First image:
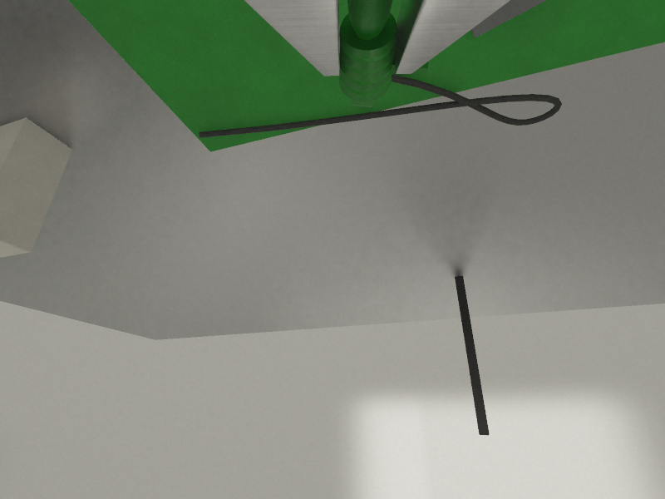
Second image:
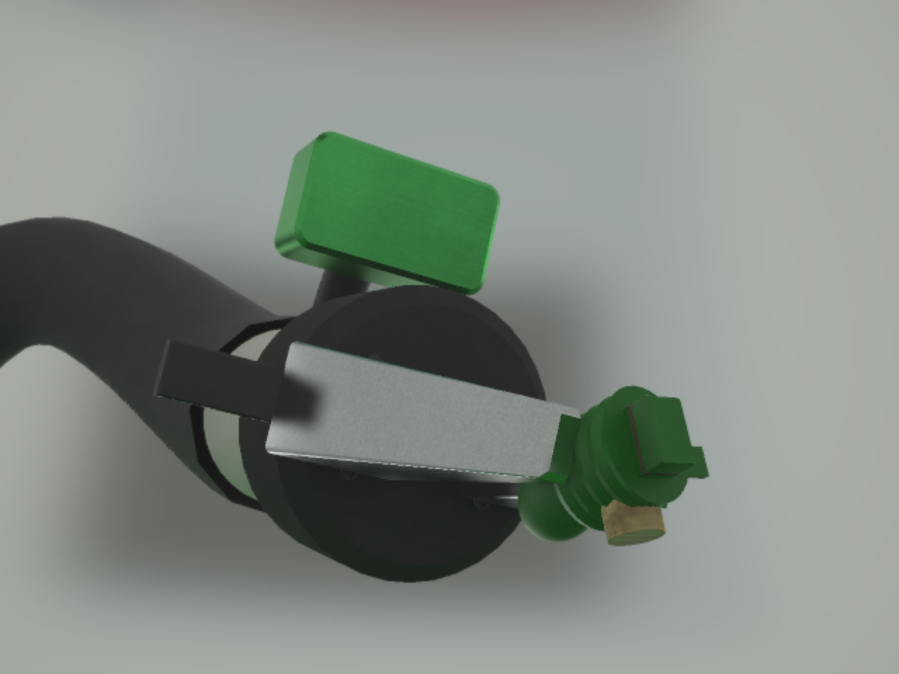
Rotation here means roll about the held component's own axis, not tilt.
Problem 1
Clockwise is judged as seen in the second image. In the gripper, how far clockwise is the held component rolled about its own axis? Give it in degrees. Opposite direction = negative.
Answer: -11
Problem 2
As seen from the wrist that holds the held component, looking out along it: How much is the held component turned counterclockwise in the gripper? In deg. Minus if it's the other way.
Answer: -11
